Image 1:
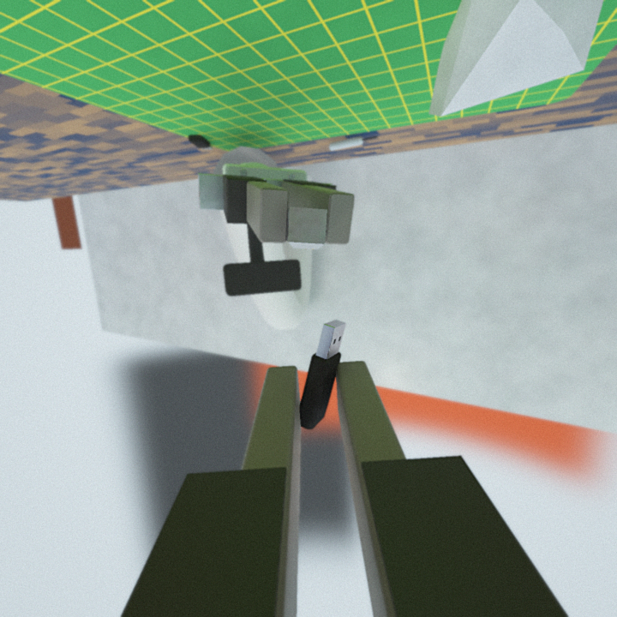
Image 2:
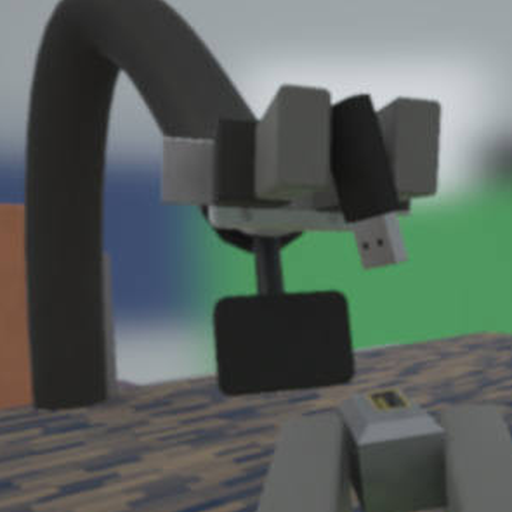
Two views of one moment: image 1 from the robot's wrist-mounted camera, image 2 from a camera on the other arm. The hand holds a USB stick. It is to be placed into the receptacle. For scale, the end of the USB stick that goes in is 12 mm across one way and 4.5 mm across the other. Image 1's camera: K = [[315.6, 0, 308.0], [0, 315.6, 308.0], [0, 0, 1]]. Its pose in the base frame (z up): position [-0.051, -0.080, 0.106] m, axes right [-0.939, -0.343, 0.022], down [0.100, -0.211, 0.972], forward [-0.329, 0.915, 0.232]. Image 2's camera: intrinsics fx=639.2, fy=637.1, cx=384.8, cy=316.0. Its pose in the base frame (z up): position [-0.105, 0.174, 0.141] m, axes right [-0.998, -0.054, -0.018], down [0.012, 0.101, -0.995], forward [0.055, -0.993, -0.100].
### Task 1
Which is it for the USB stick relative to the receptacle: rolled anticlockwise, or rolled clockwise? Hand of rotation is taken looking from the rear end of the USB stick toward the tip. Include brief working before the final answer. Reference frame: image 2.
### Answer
Across its tip, its midline runs from [378, 267] to [391, 262]
Matched to the receptacle, that would run from [376, 267] to [394, 262]
So it's rolled about 32° anticlockwise
So: anticlockwise

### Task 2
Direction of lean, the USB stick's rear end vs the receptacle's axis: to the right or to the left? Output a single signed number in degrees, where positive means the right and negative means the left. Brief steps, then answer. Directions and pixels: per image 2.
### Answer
Tip at [385, 265]
30 mm back along its center line: [352, 142]
If it were straight, that would be at [373, 138]
The difference has a component of 20.5 px to the left
At about 4.25 px/mm, that's 20.5 / 4.25 = 4.8 mm
Its rear end leans asin(4.8 / 30) = 9° that way, so its tip points to the right
So: -9

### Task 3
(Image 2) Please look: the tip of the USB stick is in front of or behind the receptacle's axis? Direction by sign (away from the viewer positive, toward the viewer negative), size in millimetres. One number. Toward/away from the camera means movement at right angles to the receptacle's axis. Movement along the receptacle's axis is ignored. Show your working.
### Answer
Image 2: tip at [385, 265], receptacle at [387, 399]
Image 1: tip at [335, 323], receptacle at [306, 247]
Let g be the gap along the axis, d the offset away from image 2's camera, and s the offset to the right in image 2
s ≈ 2.4 mm
In image 2 it looks 32.3 mm out along the axis: 0.97 g + 0.26 d = 32.3
In image 1 it looks 12.0 mm across the axis (right is positive): 0.28 d + 0.96 s = 12.0
Solving: g = 24.0 mm, d = 34.6 mm
So: +34.6

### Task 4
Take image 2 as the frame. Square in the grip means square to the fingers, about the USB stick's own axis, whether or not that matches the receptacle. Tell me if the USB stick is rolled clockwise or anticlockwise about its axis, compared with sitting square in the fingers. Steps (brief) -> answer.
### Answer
Across its tip, its midline runs from [378, 267] to [391, 262]
Square in the fingers, that would run from [376, 267] to [394, 262]
So it's rolled about 27° anticlockwise
So: anticlockwise

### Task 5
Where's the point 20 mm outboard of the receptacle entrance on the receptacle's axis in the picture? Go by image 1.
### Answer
[303, 292]

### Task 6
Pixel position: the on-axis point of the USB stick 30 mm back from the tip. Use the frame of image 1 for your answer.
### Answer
[316, 397]

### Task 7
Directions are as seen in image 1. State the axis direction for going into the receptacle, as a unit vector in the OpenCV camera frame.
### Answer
[0.06, -0.97, -0.24]

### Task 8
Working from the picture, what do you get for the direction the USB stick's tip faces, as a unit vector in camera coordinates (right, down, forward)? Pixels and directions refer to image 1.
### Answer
[0.22, -0.95, -0.21]

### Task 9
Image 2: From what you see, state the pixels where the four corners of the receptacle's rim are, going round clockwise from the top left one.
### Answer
[368, 394], [393, 390], [408, 405], [380, 410]

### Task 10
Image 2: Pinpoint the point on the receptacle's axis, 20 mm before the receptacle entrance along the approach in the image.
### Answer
[377, 297]

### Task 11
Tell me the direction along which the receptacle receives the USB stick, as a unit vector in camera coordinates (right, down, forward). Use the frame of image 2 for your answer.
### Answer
[0.10, 0.99, 0.13]

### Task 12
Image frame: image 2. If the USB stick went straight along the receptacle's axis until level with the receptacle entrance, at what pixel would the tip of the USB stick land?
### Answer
[394, 361]

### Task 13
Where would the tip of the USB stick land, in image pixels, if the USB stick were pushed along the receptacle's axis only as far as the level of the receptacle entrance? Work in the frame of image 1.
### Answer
[341, 255]

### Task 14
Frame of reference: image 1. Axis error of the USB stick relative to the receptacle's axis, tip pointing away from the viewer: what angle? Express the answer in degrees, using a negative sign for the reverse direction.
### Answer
+2

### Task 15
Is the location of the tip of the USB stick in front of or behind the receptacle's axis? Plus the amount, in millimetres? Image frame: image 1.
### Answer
in front, 32.2 mm
